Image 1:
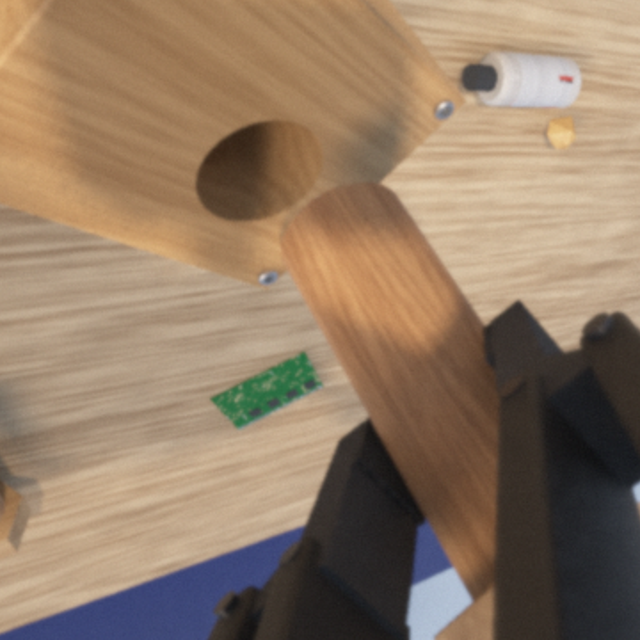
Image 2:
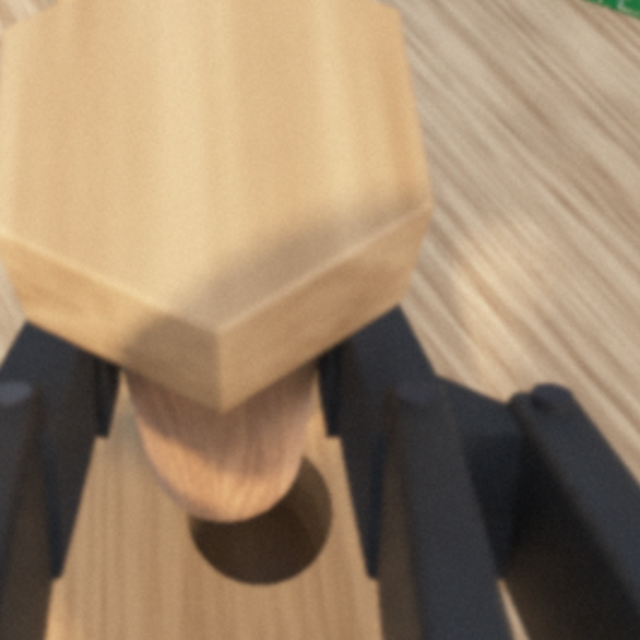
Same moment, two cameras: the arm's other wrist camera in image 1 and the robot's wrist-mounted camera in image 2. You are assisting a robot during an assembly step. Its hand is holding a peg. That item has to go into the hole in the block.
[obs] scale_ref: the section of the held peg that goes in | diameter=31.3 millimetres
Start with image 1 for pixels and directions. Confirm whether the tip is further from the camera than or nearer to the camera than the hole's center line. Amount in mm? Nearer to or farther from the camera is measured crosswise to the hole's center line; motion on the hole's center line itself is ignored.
5 mm further
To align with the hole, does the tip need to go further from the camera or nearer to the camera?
nearer
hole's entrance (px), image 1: (261, 174)
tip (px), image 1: (339, 226)
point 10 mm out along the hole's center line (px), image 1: (278, 202)
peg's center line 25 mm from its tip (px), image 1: (387, 305)
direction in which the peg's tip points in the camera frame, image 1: [-0.50, -0.77, 0.39]
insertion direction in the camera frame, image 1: [-0.49, -0.78, 0.39]
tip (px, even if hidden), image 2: (224, 445)
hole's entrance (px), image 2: (259, 509)
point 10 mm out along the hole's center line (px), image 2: (260, 497)
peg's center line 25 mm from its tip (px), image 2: (222, 403)
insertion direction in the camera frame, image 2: [0.00, 0.48, 0.88]
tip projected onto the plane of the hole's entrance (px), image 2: (225, 474)
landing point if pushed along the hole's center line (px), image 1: (303, 166)
